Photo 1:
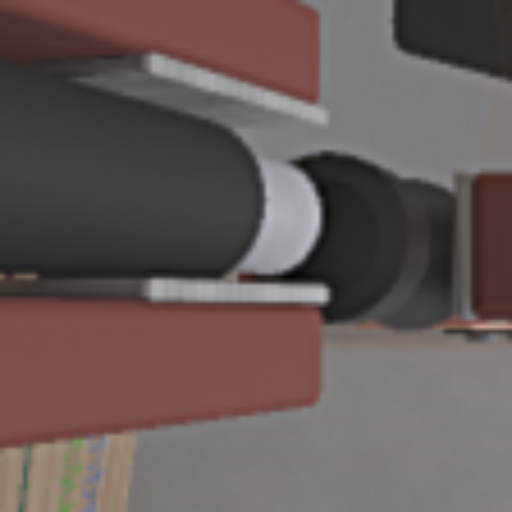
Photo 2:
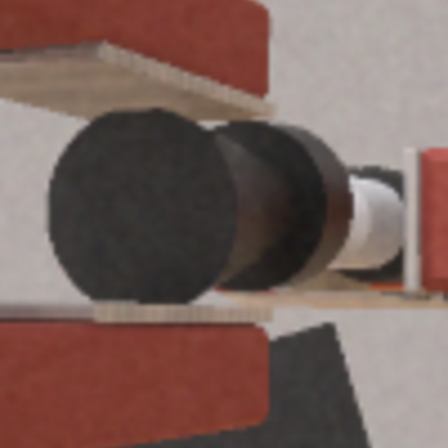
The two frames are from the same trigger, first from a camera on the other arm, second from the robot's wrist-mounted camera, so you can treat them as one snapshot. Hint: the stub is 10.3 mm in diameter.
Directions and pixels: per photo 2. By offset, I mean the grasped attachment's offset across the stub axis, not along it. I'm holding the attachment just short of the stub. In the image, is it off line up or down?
up
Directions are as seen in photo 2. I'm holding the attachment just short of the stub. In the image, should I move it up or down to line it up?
down
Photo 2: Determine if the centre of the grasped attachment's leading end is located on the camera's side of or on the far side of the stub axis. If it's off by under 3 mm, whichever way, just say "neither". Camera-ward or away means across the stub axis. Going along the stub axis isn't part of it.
neither
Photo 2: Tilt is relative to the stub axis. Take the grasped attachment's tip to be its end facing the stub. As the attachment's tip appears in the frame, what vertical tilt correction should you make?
Tip tilted down
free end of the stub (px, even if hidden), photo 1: [272, 218]
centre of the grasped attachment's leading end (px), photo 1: [325, 237]
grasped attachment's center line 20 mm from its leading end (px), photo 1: [378, 248]
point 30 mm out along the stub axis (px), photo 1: [375, 237]
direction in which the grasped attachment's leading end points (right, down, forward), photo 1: [-0.34, -0.02, -0.94]
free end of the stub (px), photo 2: [320, 219]
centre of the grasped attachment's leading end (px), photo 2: [276, 205]
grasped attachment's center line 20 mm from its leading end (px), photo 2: [200, 208]
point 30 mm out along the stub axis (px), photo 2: [216, 210]
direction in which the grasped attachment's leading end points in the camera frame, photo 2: [0.37, -0.07, 0.93]
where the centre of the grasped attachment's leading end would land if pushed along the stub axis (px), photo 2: [310, 209]
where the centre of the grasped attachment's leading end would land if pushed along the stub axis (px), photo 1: [284, 230]
